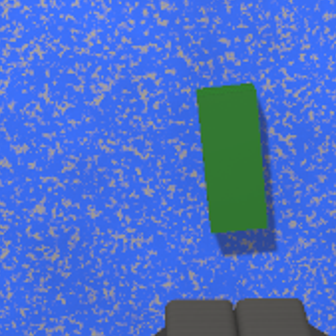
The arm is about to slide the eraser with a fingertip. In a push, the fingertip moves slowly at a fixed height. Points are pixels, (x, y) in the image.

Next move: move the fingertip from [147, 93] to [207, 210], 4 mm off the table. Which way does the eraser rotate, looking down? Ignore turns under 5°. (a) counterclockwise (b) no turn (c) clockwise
a
